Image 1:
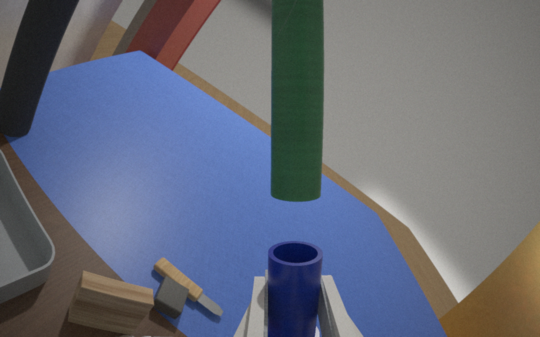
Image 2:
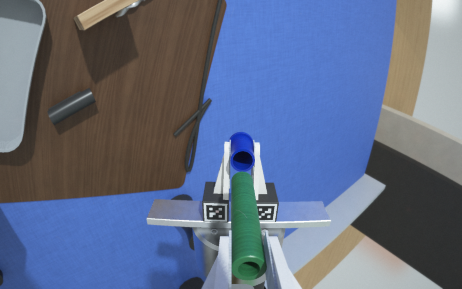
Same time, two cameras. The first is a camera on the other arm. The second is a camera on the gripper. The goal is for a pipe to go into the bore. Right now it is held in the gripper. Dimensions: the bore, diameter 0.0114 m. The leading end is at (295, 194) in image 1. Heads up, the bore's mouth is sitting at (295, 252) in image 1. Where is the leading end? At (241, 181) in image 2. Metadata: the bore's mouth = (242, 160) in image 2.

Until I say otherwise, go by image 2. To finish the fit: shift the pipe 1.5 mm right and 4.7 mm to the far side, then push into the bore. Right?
No. That move goes the wrong way. Move the pipe 1.5 mm right and 4.7 mm to the near side. Then push it straight in.
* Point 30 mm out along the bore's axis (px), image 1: (299, 132)
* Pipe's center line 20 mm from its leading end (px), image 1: (297, 102)
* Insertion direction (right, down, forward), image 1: [-0.01, 0.98, 0.22]
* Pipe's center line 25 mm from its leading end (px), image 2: (244, 206)
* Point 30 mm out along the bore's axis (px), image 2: (245, 184)
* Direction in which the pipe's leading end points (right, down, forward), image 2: [0.00, -0.33, 0.95]
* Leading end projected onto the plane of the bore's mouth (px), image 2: (240, 168)
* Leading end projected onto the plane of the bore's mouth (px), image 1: (293, 261)

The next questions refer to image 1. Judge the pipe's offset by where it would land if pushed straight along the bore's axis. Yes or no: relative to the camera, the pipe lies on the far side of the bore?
No

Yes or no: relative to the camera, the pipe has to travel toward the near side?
No
